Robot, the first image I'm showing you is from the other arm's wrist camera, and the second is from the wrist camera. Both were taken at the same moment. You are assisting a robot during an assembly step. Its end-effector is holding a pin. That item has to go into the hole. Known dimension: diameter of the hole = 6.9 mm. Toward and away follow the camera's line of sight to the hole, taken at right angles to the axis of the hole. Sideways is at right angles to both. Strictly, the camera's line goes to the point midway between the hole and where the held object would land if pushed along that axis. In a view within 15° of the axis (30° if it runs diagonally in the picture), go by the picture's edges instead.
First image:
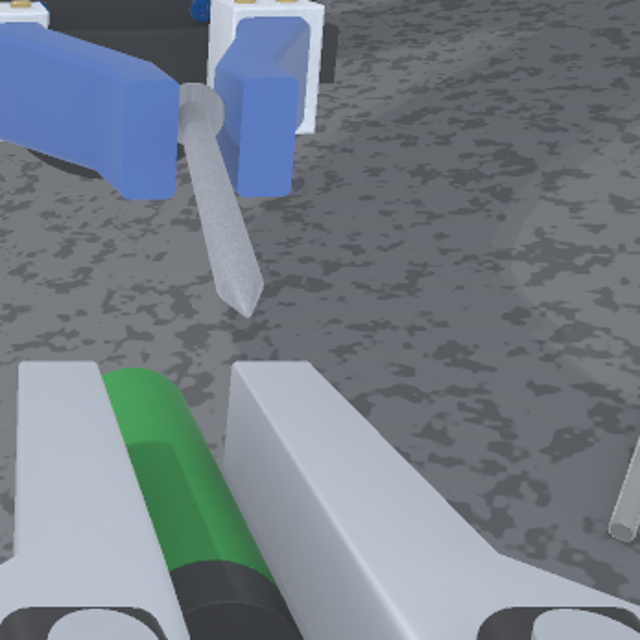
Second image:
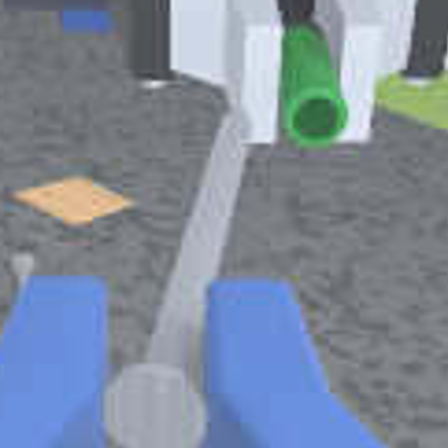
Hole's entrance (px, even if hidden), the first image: [129, 417]
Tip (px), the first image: [247, 314]
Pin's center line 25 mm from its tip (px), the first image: [220, 217]
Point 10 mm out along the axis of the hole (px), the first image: [109, 364]
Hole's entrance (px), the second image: [316, 119]
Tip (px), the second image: [242, 107]
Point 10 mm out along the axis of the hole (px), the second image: [324, 150]
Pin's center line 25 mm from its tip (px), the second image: [219, 185]
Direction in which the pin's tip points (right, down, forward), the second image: [0.17, -0.59, 0.79]
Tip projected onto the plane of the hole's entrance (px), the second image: [239, 83]
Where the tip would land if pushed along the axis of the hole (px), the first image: [277, 354]
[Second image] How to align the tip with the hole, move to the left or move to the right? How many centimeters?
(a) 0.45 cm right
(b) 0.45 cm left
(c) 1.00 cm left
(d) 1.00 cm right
d
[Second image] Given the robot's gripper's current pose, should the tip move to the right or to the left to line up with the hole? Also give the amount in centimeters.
1.00 cm right
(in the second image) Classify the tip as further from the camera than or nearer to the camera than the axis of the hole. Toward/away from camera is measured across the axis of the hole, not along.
Nearer
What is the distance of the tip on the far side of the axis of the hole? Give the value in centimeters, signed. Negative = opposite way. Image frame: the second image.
-0.83
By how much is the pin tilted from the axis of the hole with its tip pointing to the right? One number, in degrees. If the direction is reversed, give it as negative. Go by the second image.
9
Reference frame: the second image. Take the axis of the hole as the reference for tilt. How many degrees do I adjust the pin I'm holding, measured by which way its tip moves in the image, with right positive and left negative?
-9°
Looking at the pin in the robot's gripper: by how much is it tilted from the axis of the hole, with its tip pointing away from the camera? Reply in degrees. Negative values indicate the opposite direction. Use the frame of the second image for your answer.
5
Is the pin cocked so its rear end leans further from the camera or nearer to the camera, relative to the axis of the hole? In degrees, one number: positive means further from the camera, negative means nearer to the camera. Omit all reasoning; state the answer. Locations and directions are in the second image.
-5
